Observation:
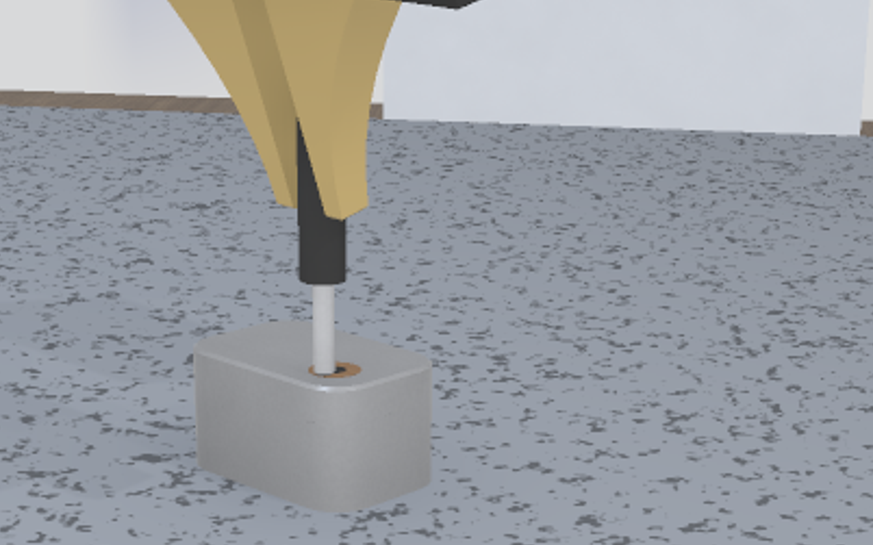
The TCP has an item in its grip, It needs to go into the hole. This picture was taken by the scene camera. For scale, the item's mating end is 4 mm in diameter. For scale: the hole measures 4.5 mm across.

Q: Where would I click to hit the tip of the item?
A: (324, 373)

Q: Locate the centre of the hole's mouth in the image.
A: (334, 369)

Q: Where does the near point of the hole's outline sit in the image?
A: (334, 373)

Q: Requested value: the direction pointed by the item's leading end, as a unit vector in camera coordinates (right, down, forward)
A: [-0.03, 0.95, 0.31]

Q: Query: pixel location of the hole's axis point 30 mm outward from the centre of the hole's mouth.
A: (332, 212)

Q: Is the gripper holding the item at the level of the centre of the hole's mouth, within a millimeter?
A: Yes

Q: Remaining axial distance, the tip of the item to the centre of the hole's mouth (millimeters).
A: 0.2 mm

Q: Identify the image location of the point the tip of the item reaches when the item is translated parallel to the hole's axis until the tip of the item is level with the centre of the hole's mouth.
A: (324, 374)

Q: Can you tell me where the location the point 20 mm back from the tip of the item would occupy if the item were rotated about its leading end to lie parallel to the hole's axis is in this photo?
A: (322, 268)

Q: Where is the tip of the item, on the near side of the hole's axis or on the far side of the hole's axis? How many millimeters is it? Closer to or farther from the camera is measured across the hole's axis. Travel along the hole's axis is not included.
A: Near side, 2.9 mm

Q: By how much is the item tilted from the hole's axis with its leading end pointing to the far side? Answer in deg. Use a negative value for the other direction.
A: 0

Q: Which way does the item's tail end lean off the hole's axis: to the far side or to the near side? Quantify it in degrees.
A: 0°
